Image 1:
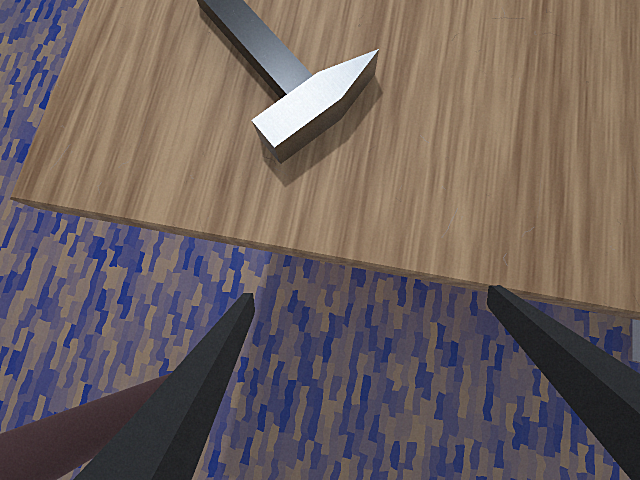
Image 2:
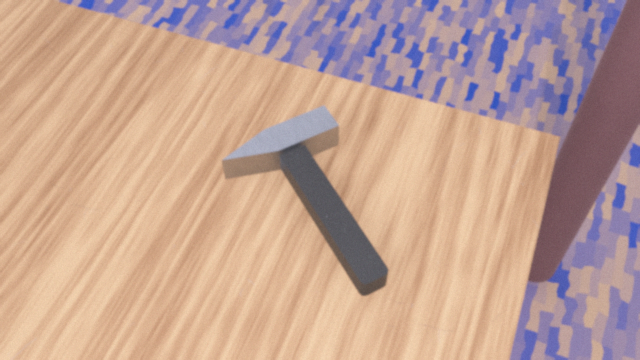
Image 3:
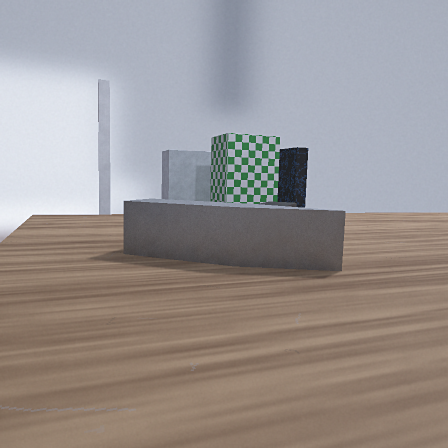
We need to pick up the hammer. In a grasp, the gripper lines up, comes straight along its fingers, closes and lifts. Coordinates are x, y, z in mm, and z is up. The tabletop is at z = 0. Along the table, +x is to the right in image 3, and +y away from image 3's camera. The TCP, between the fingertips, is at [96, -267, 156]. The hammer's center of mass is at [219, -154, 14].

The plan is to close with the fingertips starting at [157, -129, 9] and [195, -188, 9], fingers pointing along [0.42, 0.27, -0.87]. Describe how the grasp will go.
It slips out as the fingers close.
